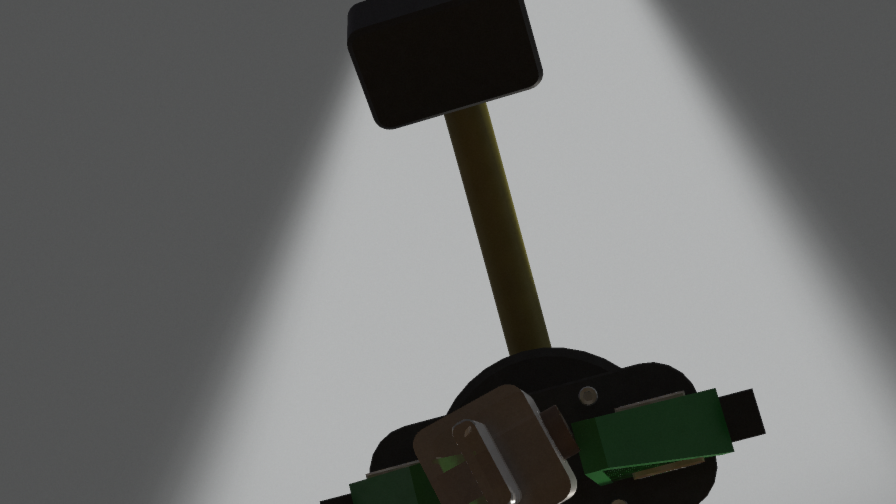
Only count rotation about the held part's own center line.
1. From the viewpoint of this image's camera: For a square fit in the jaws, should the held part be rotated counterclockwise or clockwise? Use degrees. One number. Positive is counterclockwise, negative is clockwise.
-14

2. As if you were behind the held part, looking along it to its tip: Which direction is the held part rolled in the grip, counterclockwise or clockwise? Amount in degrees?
14 degrees clockwise

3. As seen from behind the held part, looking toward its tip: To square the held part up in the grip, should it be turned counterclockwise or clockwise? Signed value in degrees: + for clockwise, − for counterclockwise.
-14

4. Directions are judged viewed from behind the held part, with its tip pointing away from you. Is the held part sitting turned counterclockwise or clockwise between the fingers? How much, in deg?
14 degrees clockwise
